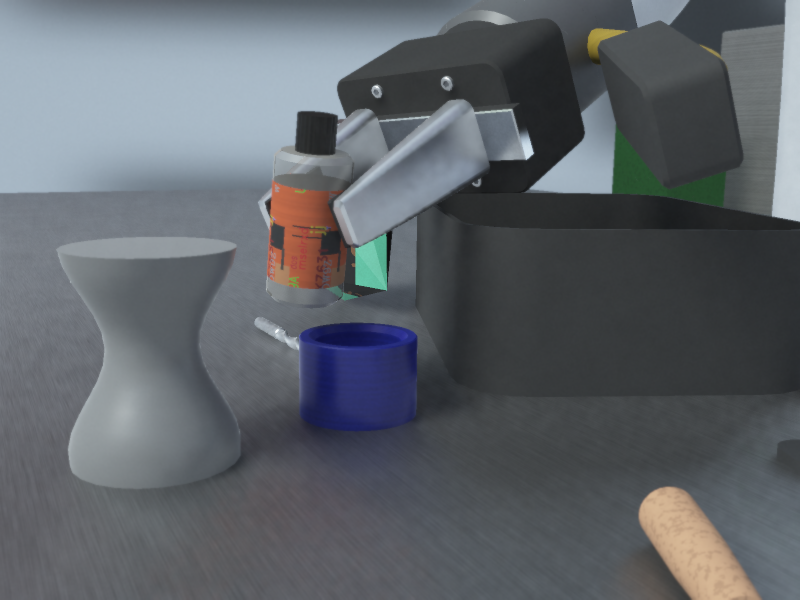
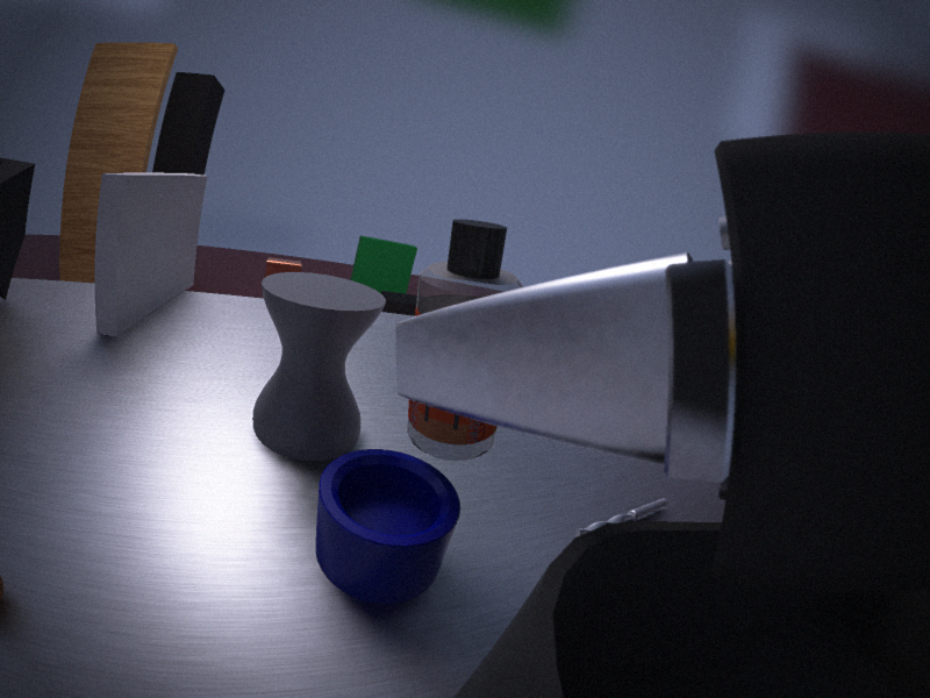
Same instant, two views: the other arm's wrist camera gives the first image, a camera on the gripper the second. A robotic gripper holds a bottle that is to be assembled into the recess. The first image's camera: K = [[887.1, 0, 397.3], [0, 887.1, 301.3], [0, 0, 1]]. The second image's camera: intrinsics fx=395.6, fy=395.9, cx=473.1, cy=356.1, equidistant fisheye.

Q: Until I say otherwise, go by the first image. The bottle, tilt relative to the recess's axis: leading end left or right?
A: left

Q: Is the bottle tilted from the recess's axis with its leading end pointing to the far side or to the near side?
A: far side

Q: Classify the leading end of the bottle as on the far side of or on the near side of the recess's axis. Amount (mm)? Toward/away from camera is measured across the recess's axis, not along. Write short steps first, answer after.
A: The first image: leading end at (304, 297), recess at (358, 334)
The second image: leading end at (450, 436), recess at (391, 491)
Let g be the gap along the axis, d the offset away from the first image's camera, and s the offset to the right in the first image
s ≈ -18.0 mm
In the first image it looks 12.7 mm out along the axis: 0.97 g + 0.22 d + 0.01 s = 12.7
In the second image it looks 13.5 mm across the axis (right is positive): 1.0 d + 0.05 s = 13.5
Solving: g = 10.0 mm, d = 14.4 mm
=> 14.4 mm to the far side
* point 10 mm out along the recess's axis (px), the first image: (358, 304)
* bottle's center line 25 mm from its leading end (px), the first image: (309, 225)
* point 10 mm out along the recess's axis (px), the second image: (397, 463)
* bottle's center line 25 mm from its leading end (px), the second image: (460, 362)
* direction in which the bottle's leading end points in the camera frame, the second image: [-0.14, 0.89, 0.43]
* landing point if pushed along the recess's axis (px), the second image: (442, 462)
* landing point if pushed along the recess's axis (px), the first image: (304, 325)

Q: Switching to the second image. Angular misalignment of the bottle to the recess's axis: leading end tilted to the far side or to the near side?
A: far side

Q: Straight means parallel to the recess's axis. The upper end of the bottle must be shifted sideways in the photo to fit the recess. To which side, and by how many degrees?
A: Right, 8°

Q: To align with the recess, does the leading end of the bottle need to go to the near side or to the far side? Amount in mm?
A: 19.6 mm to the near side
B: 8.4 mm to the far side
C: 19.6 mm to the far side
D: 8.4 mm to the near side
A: A

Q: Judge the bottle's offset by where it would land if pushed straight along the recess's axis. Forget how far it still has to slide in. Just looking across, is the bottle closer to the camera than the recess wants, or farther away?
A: farther away
